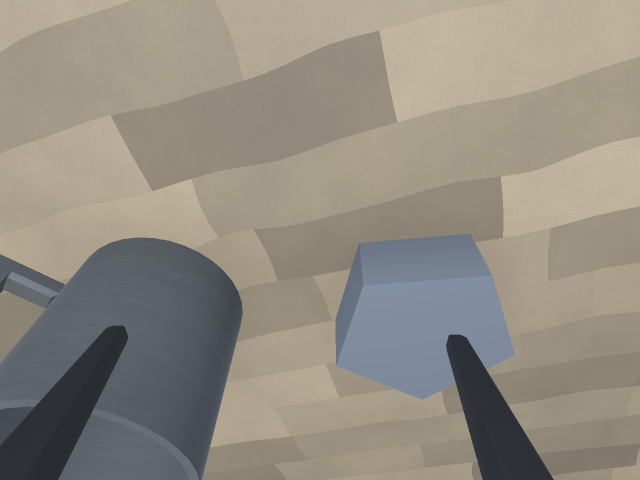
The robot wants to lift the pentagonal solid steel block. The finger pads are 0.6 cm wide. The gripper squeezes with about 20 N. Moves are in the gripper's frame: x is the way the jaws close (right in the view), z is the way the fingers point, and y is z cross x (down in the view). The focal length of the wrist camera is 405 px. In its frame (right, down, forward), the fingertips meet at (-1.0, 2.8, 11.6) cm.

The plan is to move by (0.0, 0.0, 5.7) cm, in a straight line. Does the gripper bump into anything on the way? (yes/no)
no

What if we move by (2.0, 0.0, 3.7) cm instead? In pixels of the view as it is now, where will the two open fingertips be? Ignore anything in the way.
(223, 255) and (477, 261)

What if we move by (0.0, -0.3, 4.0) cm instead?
(170, 243) and (423, 249)

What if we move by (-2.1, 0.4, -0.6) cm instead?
(46, 356) and (374, 364)
